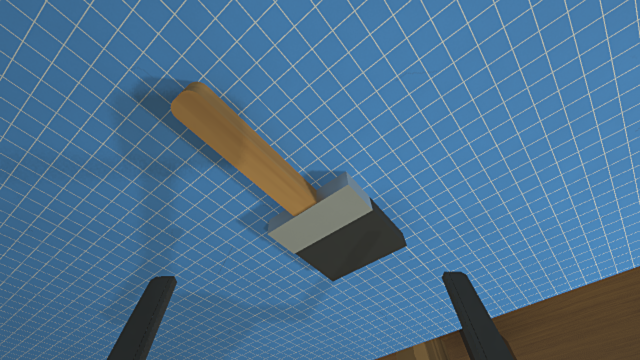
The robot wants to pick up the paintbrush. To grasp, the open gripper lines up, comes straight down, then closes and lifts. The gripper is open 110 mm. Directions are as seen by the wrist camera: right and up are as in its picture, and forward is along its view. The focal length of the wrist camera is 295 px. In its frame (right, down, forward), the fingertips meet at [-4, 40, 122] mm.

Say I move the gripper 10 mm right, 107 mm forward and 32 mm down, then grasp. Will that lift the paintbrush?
No.

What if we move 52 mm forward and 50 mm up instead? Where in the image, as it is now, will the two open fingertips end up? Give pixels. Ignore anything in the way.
[219, 163] and [406, 162]
